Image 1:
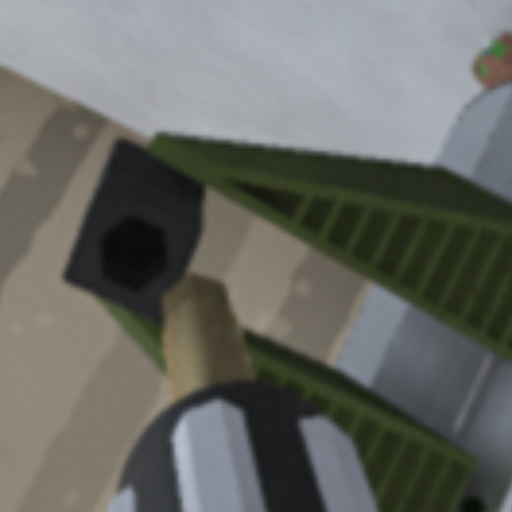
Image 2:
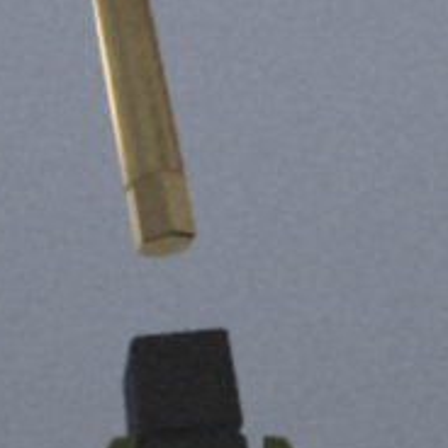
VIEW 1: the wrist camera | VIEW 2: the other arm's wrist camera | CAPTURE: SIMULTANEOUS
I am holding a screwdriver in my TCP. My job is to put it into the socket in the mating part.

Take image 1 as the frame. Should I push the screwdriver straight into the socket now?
No. Swing the screwdriver's rear end 5 degrees left and 6 degrees toward the top of the picture, pivoting on its leading end. Turn it 3 degrees clockwise, as seen from its rear end. Shift the screwdriver 8.9 mm left and 4.3 mm toward the top of the picture. Then guide it straight in.
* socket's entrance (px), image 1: [133, 253]
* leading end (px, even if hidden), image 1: [196, 307]
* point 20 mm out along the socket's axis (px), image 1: [126, 289]
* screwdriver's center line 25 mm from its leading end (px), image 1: [212, 385]
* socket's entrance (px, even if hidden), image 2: [173, 354]
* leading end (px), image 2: [166, 247]
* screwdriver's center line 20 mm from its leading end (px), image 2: [144, 126]
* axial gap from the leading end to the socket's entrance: 11.8 mm
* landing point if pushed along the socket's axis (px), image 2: [177, 324]
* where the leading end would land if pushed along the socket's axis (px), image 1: [197, 285]
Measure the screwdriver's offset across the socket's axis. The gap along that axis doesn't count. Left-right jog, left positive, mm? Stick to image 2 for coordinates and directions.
1.1 mm
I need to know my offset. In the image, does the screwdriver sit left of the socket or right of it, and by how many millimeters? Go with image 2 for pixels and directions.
Right of it, 1.1 mm
